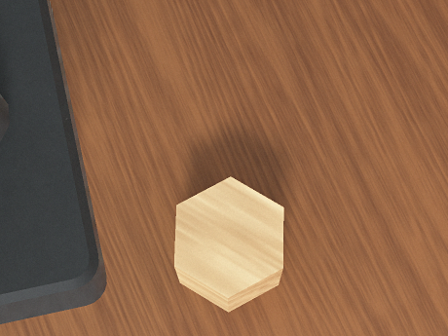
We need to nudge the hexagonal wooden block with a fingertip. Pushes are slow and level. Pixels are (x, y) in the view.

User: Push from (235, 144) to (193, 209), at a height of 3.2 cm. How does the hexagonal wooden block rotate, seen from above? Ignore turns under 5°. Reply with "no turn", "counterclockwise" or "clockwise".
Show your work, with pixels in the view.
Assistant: In the view, it goes mostly down.
The center of mass is at (229, 246). Projected to the push's height, it's at (229, 240).
The push's line passes left of the center of mass.
Pushing down, left of the center of mass, turns it counterclockwise.
Answer: counterclockwise
